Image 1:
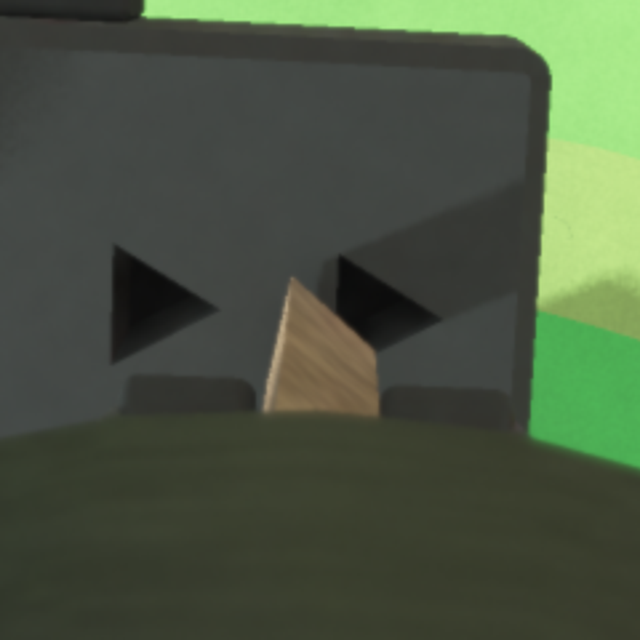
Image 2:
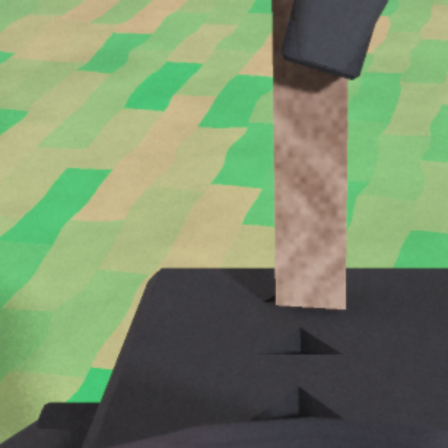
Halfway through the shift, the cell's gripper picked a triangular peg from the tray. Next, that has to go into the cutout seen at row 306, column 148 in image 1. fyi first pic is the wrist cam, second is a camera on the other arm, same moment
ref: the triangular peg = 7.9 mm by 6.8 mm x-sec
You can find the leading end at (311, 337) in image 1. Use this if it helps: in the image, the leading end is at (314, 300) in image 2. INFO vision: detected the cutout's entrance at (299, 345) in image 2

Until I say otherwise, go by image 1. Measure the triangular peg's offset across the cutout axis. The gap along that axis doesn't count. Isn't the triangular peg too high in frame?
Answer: No
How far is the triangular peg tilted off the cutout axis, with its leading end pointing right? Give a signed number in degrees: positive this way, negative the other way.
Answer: 0
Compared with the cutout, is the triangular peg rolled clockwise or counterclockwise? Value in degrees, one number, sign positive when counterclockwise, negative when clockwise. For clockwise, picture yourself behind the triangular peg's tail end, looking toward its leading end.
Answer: -10
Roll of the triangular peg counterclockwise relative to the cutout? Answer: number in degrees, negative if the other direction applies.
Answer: -10
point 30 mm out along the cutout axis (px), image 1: (101, 405)
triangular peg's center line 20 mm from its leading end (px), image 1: (307, 402)
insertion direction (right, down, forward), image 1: [-0.04, -0.20, 0.98]
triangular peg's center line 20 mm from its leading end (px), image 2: (314, 121)
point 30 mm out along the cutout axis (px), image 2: (298, 47)
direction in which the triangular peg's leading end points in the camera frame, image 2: [0.00, 0.91, 0.41]
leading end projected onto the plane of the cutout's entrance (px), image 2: (314, 307)
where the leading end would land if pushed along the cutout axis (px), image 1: (311, 334)
